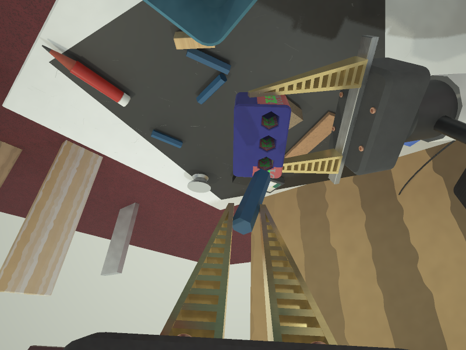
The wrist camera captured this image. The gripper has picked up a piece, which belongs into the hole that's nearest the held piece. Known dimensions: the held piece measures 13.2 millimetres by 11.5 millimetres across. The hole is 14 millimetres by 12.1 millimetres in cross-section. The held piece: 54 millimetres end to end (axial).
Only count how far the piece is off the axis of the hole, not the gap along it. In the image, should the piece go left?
No

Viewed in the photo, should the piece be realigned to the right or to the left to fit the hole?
Right

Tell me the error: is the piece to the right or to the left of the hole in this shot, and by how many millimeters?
To the left, 3 millimeters

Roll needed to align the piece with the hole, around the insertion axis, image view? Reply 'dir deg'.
cw 12

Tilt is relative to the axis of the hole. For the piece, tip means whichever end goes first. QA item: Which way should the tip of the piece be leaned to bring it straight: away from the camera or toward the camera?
The tip should be leaned 3° toward the camera.

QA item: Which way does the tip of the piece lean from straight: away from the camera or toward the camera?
The tip leans 3° away from the camera.

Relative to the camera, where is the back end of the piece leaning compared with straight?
Toward the camera

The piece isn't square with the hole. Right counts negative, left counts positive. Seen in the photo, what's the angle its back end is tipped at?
15°

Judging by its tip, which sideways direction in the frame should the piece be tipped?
Left
